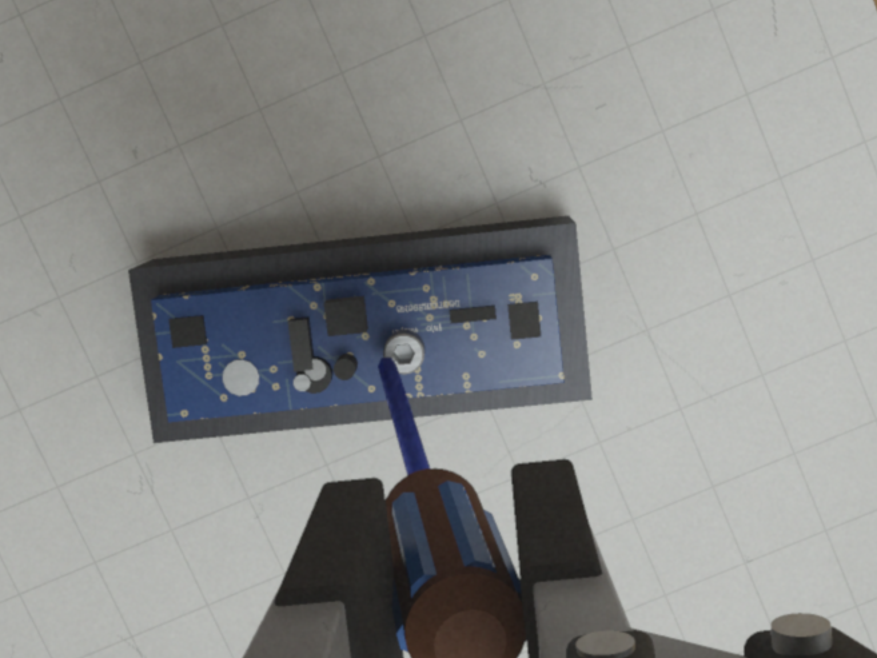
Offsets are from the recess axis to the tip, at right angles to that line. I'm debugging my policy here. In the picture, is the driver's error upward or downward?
Downward

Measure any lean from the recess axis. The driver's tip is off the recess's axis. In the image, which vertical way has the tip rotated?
Up

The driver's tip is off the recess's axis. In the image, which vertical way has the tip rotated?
Up

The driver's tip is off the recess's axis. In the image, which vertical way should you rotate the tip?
Down

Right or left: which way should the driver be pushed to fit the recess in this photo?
It should be pushed to the right.

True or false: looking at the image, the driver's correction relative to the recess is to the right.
True

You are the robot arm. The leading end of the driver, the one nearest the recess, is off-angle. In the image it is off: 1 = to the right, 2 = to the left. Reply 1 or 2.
2
